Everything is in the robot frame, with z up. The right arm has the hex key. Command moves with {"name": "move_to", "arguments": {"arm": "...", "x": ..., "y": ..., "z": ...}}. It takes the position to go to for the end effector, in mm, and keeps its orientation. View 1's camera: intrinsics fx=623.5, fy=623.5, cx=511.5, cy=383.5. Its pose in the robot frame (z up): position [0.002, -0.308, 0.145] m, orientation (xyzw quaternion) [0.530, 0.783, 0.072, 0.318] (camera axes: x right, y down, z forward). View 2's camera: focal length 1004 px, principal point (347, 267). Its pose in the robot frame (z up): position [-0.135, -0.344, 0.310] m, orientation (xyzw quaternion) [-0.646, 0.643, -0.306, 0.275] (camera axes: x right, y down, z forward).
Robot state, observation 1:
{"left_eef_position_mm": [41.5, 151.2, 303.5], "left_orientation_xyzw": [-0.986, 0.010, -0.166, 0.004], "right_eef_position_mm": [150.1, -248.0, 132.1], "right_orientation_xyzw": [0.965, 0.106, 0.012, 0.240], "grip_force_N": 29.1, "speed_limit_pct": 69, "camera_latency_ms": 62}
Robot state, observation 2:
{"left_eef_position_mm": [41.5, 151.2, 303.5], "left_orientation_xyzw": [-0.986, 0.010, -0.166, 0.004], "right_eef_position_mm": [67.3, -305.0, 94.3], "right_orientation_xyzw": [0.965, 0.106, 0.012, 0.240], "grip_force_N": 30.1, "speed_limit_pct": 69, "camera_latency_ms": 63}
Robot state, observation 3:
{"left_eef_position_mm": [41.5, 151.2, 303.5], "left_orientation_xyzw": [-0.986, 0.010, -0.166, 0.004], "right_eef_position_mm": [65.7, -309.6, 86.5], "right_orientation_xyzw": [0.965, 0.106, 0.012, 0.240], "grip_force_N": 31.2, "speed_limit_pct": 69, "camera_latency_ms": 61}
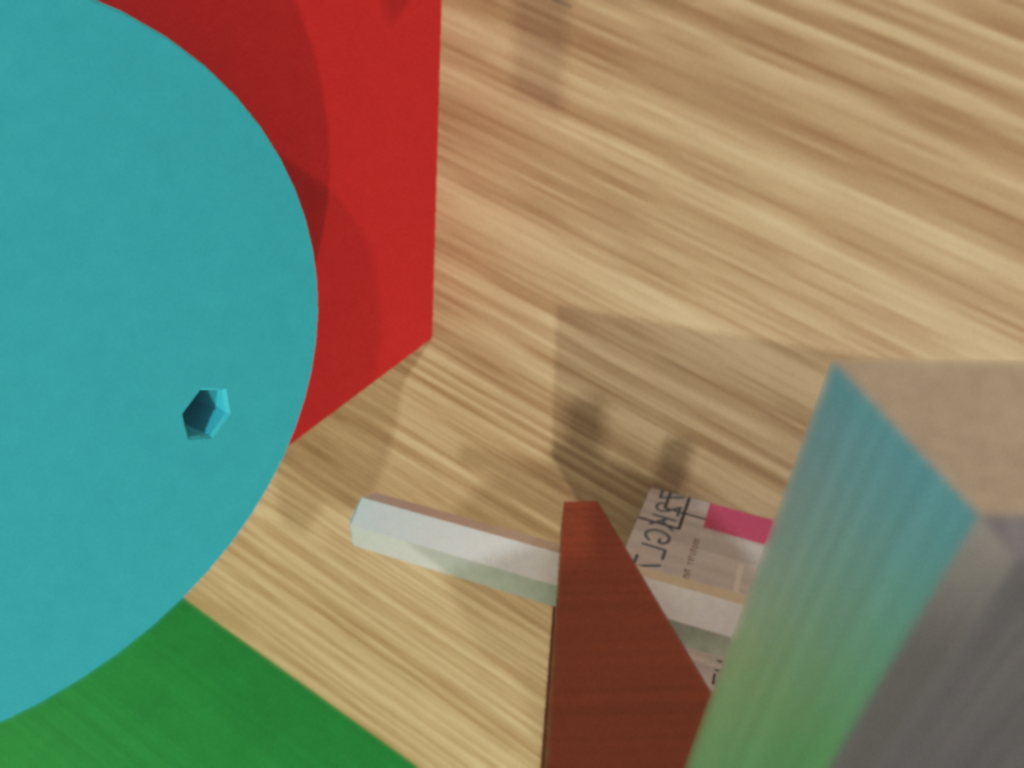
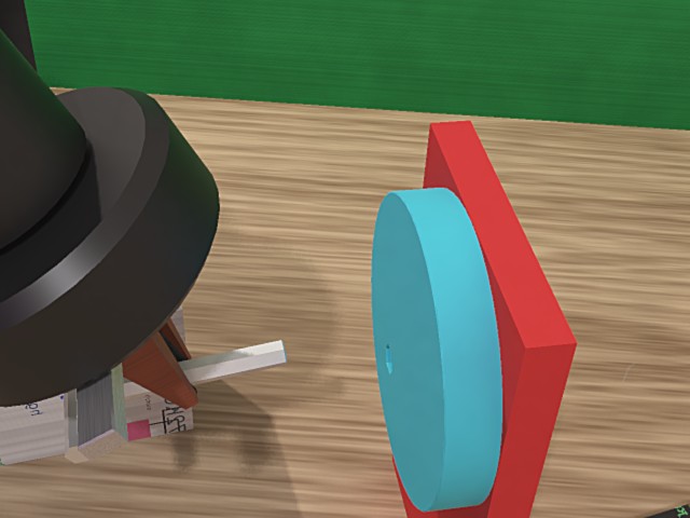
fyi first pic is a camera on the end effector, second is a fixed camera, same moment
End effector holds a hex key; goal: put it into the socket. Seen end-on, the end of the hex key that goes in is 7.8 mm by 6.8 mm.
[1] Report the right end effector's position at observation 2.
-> [67.3, -305.0, 94.3]
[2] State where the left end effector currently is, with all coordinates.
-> [41.5, 151.2, 303.5]
